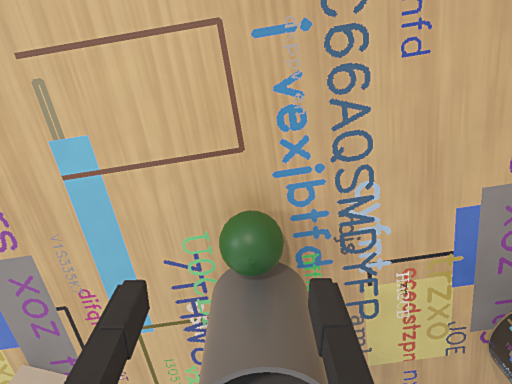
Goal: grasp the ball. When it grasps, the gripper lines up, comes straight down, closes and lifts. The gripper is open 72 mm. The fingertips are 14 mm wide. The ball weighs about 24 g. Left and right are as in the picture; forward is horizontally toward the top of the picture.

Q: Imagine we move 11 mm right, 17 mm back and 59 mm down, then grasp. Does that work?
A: No.

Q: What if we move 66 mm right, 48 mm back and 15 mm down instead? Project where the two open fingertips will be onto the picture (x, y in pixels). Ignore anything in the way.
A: (289, 347) and (421, 346)

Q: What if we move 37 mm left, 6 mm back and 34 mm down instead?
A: (96, 264) and (230, 263)

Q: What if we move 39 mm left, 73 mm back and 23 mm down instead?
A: (104, 372) and (228, 370)

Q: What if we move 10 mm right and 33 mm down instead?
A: (183, 256) and (317, 254)

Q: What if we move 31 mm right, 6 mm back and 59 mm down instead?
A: (226, 240) and (344, 239)

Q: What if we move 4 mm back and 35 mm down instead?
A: (165, 258) and (297, 257)

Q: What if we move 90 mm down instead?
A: (182, 209) and (288, 208)
